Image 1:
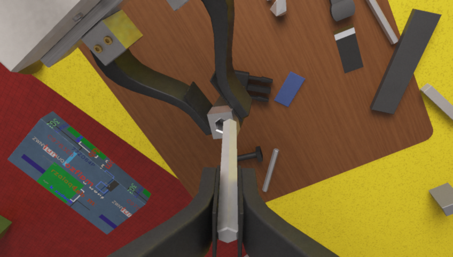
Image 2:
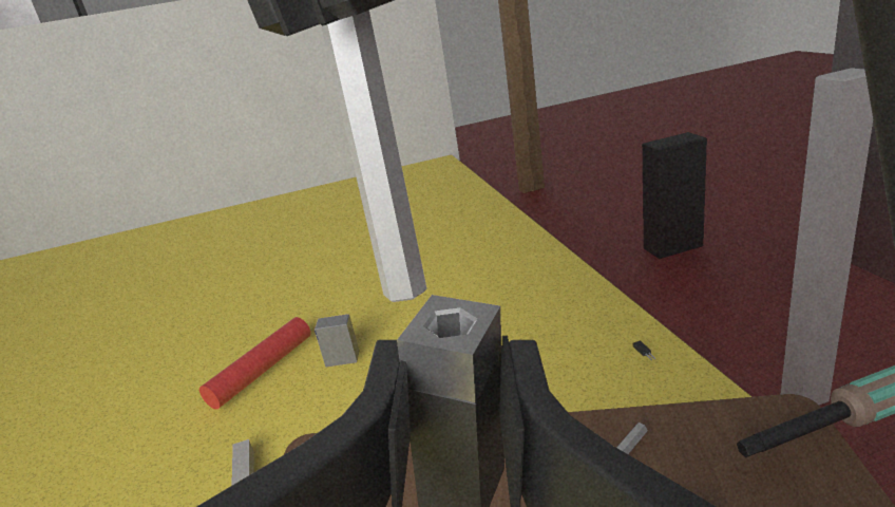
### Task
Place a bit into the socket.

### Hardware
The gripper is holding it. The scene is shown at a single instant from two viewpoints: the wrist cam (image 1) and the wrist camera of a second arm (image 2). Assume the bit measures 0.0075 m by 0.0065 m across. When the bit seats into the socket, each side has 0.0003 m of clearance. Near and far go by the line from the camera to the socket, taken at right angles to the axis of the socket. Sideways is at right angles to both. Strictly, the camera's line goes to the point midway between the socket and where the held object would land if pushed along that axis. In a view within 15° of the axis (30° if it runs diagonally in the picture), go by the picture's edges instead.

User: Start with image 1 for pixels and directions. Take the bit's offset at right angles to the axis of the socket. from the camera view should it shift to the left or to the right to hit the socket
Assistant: to the left
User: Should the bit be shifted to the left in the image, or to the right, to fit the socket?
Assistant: It should be shifted to the left.
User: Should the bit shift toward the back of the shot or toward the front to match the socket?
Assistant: Toward the back
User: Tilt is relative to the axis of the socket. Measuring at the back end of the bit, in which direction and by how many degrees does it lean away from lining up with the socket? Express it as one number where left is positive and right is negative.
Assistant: -12.3°
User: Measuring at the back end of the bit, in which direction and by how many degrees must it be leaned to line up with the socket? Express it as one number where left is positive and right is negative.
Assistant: +12.3°
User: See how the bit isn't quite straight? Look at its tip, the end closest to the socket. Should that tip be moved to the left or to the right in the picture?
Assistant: Right
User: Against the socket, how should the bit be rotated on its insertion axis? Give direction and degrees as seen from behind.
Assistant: Anticlockwise 11.9°
